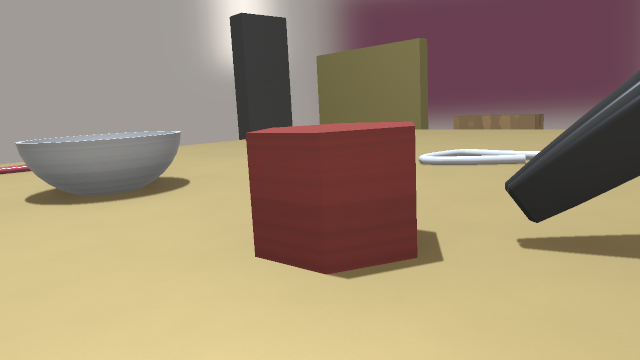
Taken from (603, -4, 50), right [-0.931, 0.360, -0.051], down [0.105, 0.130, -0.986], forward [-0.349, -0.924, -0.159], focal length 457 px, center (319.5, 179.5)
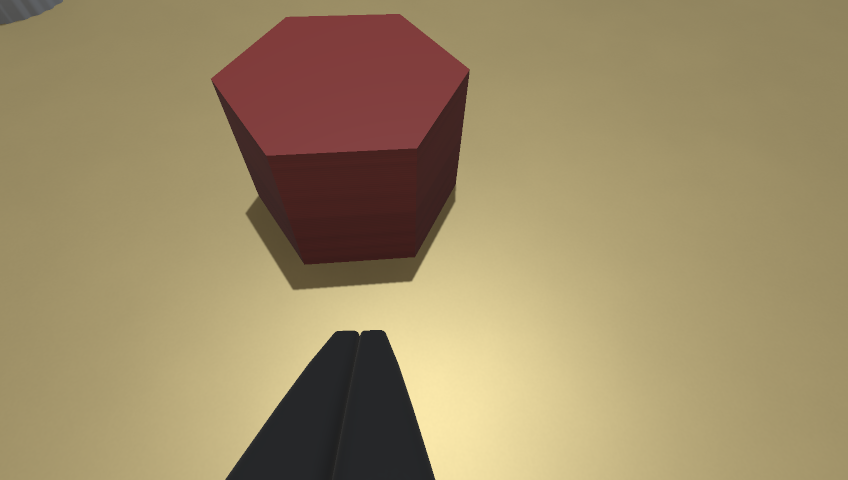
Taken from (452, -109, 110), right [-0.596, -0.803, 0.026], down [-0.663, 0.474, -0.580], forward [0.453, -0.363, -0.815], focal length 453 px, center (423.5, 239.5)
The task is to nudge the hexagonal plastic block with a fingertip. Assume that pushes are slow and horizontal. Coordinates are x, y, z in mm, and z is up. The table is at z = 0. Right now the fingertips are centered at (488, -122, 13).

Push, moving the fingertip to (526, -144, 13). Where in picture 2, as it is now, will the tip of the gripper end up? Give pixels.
(356, 204)

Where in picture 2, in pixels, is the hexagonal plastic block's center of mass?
(352, 139)

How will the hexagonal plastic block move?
It slides along with almost no turn.
